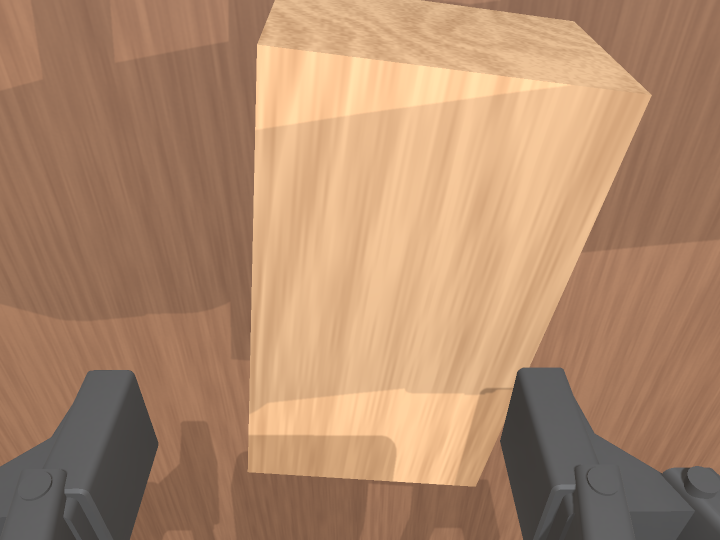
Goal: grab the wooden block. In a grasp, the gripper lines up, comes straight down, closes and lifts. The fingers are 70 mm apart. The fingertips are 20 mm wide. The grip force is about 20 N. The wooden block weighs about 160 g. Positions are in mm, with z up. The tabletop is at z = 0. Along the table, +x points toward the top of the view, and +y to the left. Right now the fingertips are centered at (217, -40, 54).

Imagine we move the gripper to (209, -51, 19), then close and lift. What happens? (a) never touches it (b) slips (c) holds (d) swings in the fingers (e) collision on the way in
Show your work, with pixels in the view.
Open fingertips: (239, 314) and (518, 313)
Their height above the table: 19 mm
Way in: clear.
The fingers overlap it by 21 mm from their tips.
Width at the pads: 63 mm
Once gripped, the pads press on it about 5° from head-on.
Weight: about 160 g
Center of mass: (393, 271), 14 mm horizontally from the middle of where it's gripped
The pads can hold that.
Answer: c
